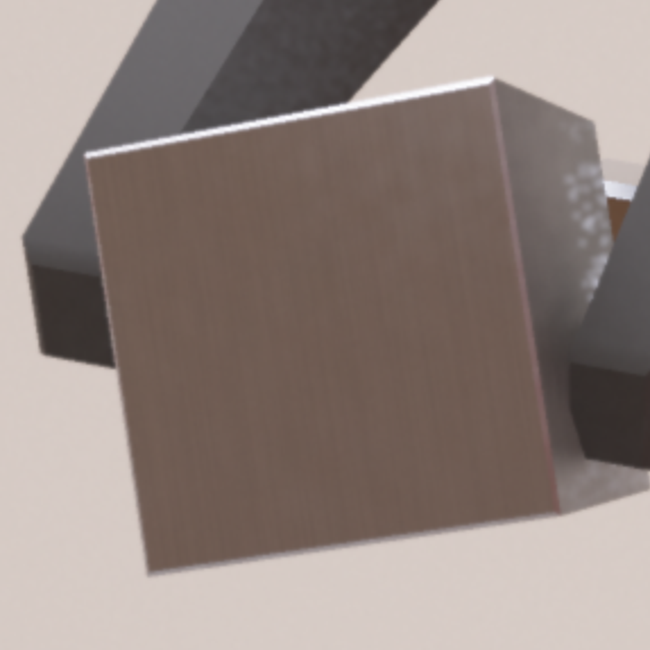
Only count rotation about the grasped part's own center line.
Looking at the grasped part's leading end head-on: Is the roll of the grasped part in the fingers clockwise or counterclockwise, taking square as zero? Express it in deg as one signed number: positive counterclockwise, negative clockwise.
19
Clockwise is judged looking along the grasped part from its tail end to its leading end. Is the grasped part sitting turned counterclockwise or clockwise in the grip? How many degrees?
clockwise, 19 degrees
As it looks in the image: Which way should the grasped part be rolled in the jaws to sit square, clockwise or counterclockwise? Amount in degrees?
clockwise, 19 degrees
